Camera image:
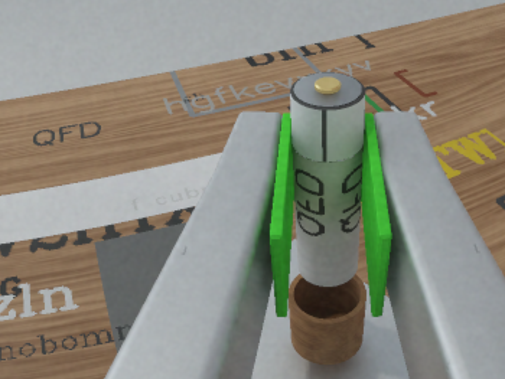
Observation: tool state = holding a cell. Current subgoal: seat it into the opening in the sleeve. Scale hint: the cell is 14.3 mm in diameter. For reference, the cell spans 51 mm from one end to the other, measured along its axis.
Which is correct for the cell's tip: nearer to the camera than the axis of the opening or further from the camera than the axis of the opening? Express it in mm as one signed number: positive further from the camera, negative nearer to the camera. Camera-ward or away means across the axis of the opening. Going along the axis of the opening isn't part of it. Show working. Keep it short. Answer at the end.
Lower end at (327, 265), opening at (327, 293)
Gap along the axis ≈ 9.6 mm
Pushed straight in, it lands at (327, 289)
Its miss has a component of 3.4 px further from the camera
Scale that way ≈ 2.97 px/mm
Offset = 3.4 / 2.97 = 1.1 mm
=> 1.1

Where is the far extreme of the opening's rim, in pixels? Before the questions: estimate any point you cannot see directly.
(327, 269)

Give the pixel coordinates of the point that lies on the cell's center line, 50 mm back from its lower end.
(327, 88)

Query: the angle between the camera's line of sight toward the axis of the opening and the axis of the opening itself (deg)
39 degrees

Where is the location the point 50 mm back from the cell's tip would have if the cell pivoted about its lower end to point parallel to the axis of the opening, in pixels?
(328, 87)
